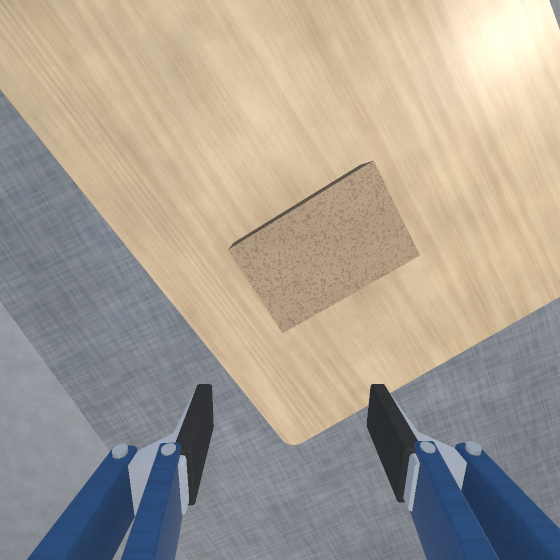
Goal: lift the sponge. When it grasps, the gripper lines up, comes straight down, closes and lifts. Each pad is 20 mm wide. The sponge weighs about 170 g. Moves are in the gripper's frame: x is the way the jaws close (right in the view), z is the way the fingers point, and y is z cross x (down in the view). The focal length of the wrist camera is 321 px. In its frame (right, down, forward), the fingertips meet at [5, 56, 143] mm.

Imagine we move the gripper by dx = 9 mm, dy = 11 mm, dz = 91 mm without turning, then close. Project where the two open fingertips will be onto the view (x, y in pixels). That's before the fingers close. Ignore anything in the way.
[248, 339] and [342, 339]

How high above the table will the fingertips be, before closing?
20 mm

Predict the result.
It slips out as the fingers close.

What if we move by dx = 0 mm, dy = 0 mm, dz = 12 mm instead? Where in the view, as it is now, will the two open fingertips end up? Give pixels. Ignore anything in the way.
[217, 390] and [360, 389]

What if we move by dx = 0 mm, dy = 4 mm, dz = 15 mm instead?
[218, 392] and [358, 392]

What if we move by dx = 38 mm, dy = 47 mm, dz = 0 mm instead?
[295, 489] and [436, 488]

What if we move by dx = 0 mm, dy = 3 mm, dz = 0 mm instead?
[213, 411] and [367, 411]
